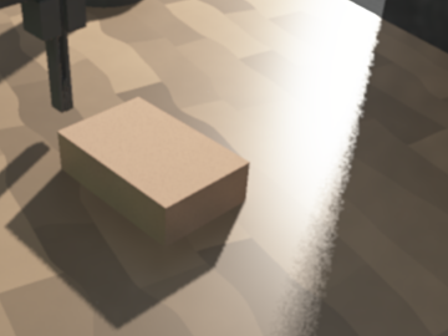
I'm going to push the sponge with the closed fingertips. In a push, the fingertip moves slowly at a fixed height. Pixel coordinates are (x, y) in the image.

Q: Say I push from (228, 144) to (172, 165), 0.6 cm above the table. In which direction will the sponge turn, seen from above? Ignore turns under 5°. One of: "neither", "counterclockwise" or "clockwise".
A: neither
